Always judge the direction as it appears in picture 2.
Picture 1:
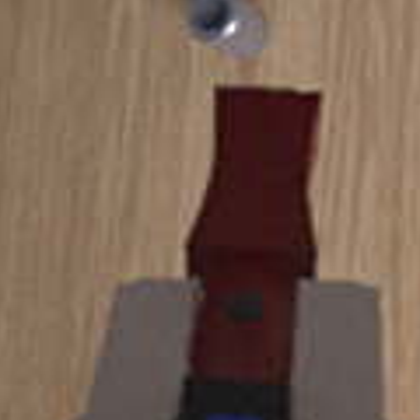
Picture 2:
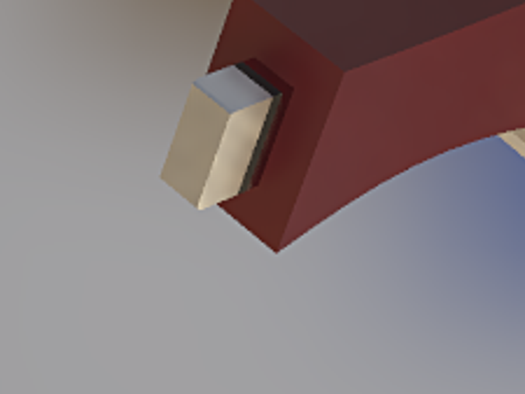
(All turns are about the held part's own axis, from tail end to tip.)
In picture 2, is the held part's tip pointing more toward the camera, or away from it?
toward
